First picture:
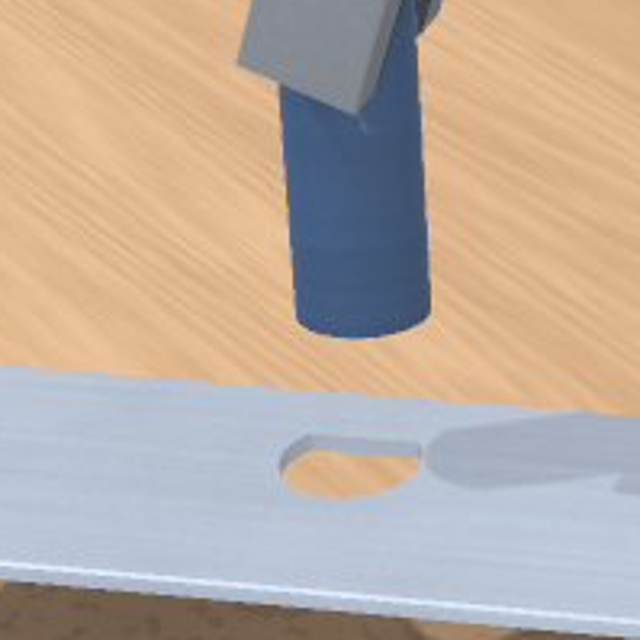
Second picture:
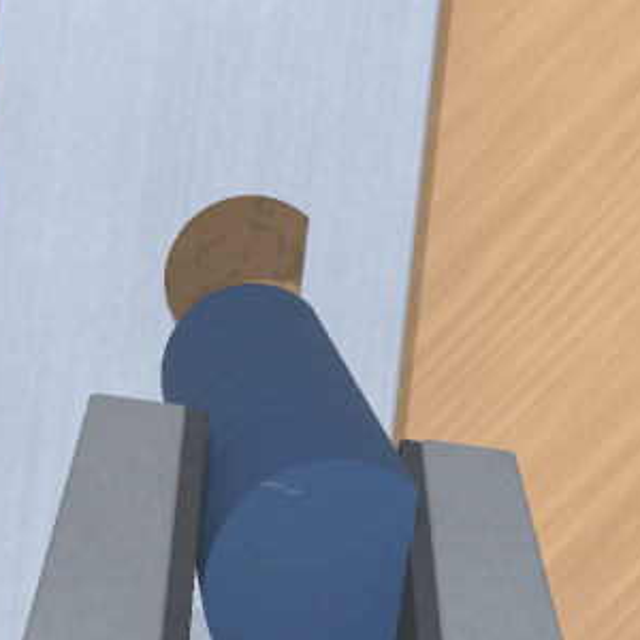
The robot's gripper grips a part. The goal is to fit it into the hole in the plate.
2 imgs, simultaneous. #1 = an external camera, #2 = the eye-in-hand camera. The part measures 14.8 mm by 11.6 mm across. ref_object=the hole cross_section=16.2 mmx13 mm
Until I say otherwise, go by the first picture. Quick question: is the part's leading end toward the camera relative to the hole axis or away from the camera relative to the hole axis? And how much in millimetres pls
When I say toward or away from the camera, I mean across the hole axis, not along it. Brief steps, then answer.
The first picture: tip at (363, 310), hole at (350, 460)
The second picture: tip at (250, 373), hole at (250, 281)
Let g be the gap along the axis, d the offset away from the first picture's camera, and s the offset to the right in the first picture
s ≈ 3.1 mm
In the first picture it looks 16.1 mm out along the axis: 0.86 g + 0.51 d = 16.1
In the second picture it looks -0.9 mm across the axis (right is positive): 0.99 d + 0.12 s = -0.9
Solving: g = 19.5 mm, d = -1.3 mm
Answer: toward, 1.3 mm

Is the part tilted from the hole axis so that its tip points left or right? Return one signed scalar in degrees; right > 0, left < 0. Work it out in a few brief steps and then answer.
Tip at (363, 310)
20 mm back along its center line: (352, 138)
If it were straight, that would be at (347, 144)
The difference has a component of 5.9 px right
At about 9.48 px/mm, that's 5.9 / 9.48 = 0.6 mm
Its tail end leans asin(0.6 / 20) = 2° that way, so its tip points left
Answer: -2

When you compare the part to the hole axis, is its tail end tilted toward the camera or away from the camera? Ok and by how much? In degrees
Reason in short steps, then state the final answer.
If it were straight, the part would be seen about 62° from end-on
It's seen about 66° from end-on
Its tail end leans 66 - 62 = 4° away from the camera, so its tip points toward the camera
Answer: away, 4 degrees

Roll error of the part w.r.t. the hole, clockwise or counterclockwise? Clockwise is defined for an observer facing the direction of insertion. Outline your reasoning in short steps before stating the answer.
Across its tip, its midline runs from (300, 304) to (427, 317)
Matched to the hole, that would run from (299, 305) to (428, 316)
So it's rolled about 2° clockwise
Answer: clockwise
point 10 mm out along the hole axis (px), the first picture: (342, 383)
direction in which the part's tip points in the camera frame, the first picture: [0.00, 0.89, 0.45]
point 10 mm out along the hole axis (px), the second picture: (253, 306)
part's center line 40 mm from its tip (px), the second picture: (322, 563)
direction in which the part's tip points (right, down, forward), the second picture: [-0.12, 0.00, 0.99]
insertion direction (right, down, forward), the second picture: [-0.04, 0.01, 1.00]
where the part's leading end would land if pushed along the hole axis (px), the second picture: (245, 316)
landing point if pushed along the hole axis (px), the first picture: (378, 462)

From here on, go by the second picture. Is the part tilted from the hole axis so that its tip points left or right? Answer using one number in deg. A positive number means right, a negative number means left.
-5
